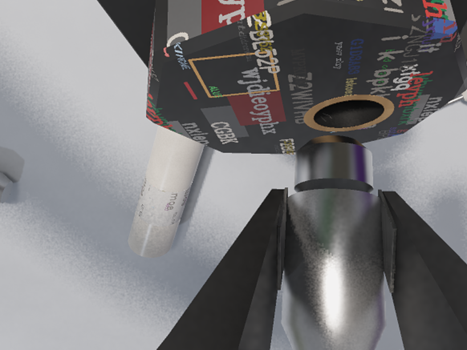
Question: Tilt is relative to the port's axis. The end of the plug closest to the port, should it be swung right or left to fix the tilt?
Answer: It should be swung left.
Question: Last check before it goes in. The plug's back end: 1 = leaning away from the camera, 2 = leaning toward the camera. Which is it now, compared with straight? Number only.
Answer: 2
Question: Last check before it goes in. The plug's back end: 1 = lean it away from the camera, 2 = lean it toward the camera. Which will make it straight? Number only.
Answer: 1
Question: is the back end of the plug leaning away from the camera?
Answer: no
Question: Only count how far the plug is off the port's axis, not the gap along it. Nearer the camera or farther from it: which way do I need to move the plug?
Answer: Farther from it.
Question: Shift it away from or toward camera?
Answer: Away
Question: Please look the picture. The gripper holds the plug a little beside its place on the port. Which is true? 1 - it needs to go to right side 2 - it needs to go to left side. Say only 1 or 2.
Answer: 1
